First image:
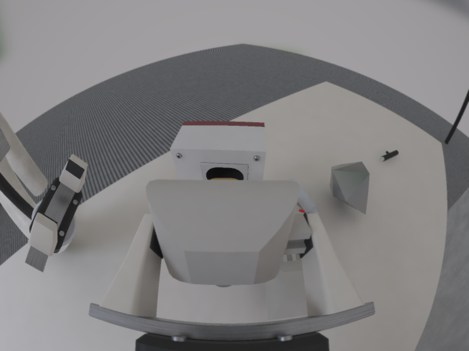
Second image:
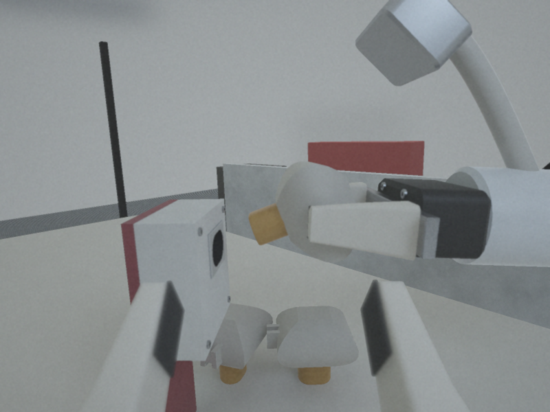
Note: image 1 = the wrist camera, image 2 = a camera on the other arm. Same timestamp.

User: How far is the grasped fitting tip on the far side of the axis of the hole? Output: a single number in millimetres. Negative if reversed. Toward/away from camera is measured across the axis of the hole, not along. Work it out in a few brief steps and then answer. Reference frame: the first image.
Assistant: The first image: tip at (224, 191), hole at (224, 177)
The second image: tip at (254, 229), hole at (218, 247)
Let g be the gap along the axis, d the offset away from the first image's camera, and s the offset to the right in the first image
s ≈ 1.0 mm
In the first image it looks 8.1 mm out along the axis: 0.73 g + 0.68 d = 8.1
In the second image it looks -10.2 mm across the axis (down is positive): 0.99 d - 0.16 s = -10.2
Solving: g = 20.5 mm, d = -10.1 mm
So: -10.1

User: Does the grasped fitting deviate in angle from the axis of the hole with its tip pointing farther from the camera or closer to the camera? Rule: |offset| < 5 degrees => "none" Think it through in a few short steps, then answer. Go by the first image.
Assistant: If it were straight, the grasped fitting would be seen about 51° from end-on
It's seen about 31° from end-on
Its tail end leans 51 - 31 = 20° closer to the camera, so its tip points farther from the camera
So: Farther

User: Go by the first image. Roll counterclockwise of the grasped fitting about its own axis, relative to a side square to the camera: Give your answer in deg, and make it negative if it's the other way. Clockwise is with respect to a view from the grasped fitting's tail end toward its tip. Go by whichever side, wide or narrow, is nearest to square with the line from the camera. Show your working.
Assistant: Across its tip, its midline runs from (203, 190) to (245, 191)
Square to the camera, that would run from (203, 190) to (244, 191)
So it's rolled about 2° counterclockwise
So: 2

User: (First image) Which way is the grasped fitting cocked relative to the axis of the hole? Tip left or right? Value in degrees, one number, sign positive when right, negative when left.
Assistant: -3

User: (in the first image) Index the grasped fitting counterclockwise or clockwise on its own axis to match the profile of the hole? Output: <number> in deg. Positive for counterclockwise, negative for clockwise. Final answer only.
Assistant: 2

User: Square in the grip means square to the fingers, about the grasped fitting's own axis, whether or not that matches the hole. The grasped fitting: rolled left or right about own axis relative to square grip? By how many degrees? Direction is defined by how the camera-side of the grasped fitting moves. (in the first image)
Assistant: Right, 1 degree

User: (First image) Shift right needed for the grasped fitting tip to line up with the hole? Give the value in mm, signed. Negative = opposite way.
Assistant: -1.0

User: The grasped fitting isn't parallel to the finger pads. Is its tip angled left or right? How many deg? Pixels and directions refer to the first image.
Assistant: Left, 1 degree
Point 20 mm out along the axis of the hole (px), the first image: (221, 200)
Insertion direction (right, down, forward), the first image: [0.09, -0.72, 0.69]
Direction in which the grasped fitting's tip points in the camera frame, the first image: [-0.02, -0.45, 0.89]
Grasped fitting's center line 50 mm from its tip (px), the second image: (338, 197)
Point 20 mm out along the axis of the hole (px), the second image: (253, 247)
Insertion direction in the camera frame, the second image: [-1.00, 0.02, 0.08]
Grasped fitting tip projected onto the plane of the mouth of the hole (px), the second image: (218, 229)
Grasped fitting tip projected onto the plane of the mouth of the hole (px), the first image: (227, 166)
